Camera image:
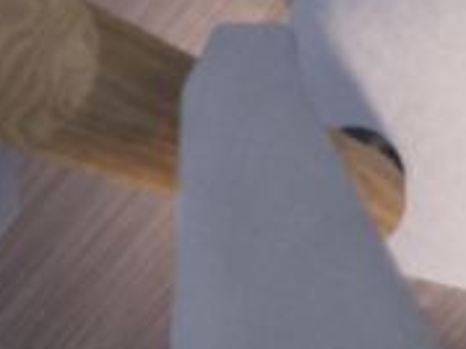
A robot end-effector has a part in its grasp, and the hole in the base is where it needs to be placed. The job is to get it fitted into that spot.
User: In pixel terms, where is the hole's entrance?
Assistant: [353, 176]
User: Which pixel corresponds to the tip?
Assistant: [357, 199]
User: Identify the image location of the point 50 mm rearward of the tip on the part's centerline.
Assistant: [215, 140]
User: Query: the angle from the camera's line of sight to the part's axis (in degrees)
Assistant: 21°
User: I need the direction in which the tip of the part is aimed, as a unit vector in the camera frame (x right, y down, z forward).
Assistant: [0.34, 0.30, 0.89]
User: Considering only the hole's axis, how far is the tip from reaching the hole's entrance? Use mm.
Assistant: Unclear from nearly end-on: about 2 to 25 mm. A look from the side would help.
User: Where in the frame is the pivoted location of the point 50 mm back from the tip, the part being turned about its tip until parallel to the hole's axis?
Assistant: [328, 312]
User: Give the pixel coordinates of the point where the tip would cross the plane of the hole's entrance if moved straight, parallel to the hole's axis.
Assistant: [360, 188]
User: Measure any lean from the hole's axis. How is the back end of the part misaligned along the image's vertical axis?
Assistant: Tilted up
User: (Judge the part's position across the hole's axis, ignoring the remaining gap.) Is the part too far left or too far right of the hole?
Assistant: right
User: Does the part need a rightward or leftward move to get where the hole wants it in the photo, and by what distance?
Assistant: Leftward, 1.1 mm
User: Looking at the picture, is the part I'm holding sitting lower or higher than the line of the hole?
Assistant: lower
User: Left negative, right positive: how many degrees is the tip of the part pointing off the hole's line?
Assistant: 16°
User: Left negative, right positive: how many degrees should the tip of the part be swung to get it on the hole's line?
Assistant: -16°
